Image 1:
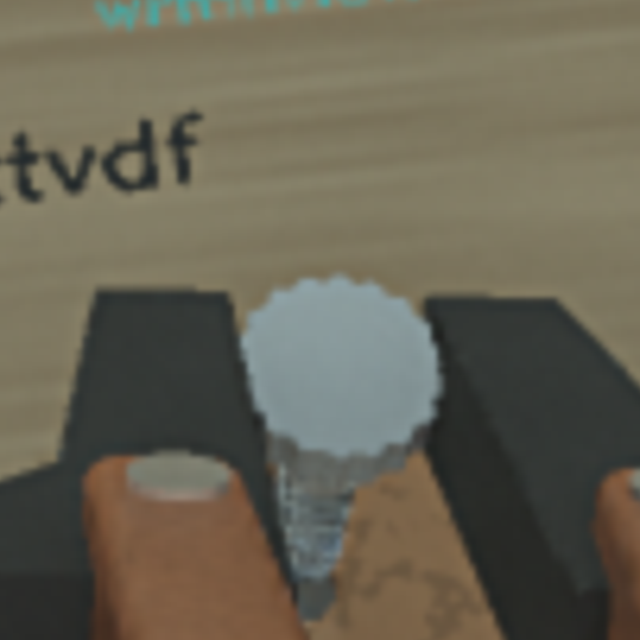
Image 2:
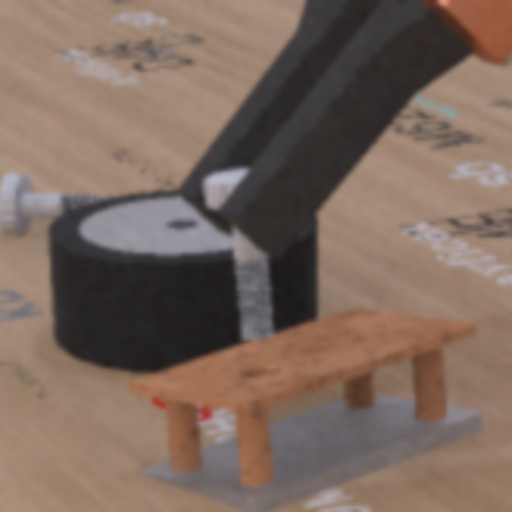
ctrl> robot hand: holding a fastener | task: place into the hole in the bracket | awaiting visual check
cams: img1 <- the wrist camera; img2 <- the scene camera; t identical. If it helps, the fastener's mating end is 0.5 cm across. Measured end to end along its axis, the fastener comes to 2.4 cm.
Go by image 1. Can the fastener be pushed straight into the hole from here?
Yes. It's lined up and straight, so push it straight in.
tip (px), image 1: (302, 548)
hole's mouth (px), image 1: (294, 581)
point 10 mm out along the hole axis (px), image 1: (307, 515)
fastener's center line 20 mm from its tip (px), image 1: (332, 398)
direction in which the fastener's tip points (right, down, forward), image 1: [0.02, 0.61, 0.79]
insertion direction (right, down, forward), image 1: [0.02, 0.61, 0.79]
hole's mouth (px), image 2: (260, 371)
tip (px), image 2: (257, 336)
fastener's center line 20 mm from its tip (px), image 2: (246, 203)
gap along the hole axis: 5 mm
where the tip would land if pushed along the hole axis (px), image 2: (260, 371)
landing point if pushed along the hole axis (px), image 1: (295, 583)
